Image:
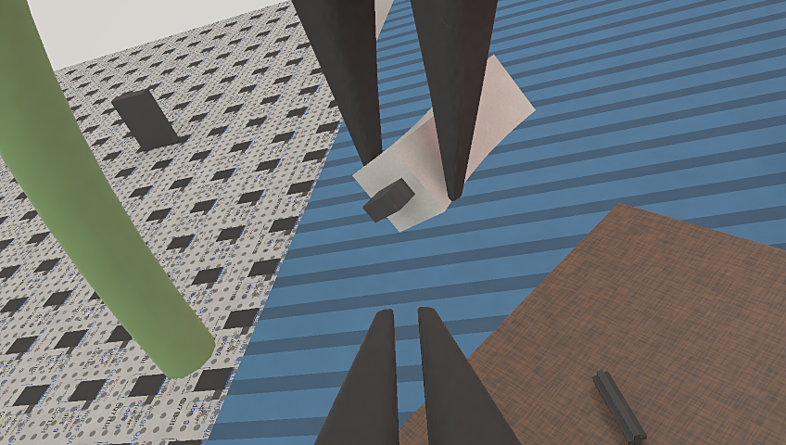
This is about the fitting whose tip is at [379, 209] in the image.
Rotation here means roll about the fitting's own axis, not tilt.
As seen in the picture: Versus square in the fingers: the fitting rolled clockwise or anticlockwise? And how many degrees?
Anticlockwise, 27.3°
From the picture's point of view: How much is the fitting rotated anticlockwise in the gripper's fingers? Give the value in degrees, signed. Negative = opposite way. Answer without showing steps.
+27.3
